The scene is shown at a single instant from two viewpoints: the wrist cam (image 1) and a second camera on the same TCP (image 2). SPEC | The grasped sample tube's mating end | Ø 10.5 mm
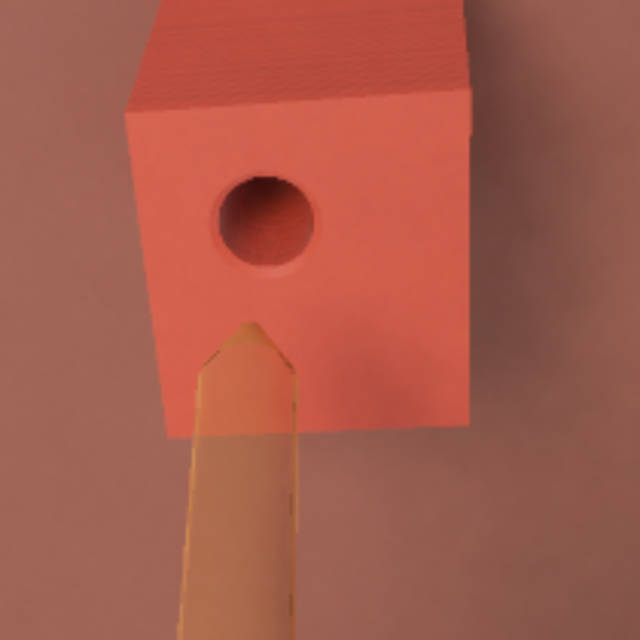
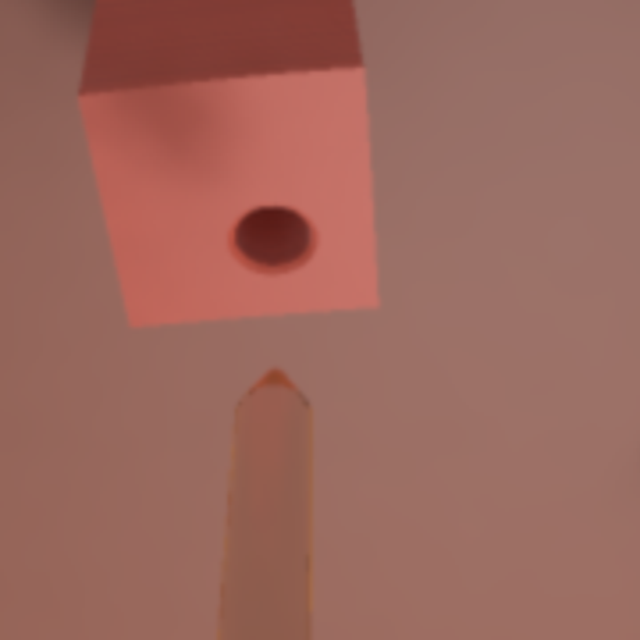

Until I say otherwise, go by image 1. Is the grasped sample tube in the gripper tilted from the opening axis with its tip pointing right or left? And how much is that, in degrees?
Left, 3 degrees
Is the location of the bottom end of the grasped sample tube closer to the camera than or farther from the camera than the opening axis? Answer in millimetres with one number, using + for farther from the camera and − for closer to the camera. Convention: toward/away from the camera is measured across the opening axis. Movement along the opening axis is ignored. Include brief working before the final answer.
Image 1: tip at (250, 331), opening at (265, 226)
Image 2: tip at (275, 375), opening at (272, 240)
Let g be the gap along the axis, d the offset away from image 1's camera, and s the offset to the right in image 1
s ≈ -0.1 mm
In image 1 it looks 11.1 mm out along the axis: 0.42 g + 0.91 d = 11.1
In image 2 it looks 18.9 mm out along the axis: 0.6 g - 0.79 d - 0.11 s = 18.9
Solving: g = 29.6 mm, d = -1.5 mm
Answer: -1.5
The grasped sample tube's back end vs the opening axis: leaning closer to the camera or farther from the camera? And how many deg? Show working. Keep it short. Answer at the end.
If it were straight, the grasped sample tube would be seen about 29° from end-on
It's seen about 35° from end-on
Its back end leans 35 - 29 = 6° farther from the camera, so its tip points closer to the camera
Answer: Farther, 6 degrees
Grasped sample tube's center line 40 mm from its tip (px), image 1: (238, 587)
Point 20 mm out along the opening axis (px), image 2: (275, 324)
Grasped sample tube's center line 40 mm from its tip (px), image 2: (267, 578)
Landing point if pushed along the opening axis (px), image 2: (272, 247)
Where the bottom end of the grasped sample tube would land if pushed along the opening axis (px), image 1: (266, 214)
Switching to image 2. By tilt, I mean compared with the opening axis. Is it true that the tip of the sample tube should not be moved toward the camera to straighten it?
No
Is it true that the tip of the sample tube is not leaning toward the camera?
Yes
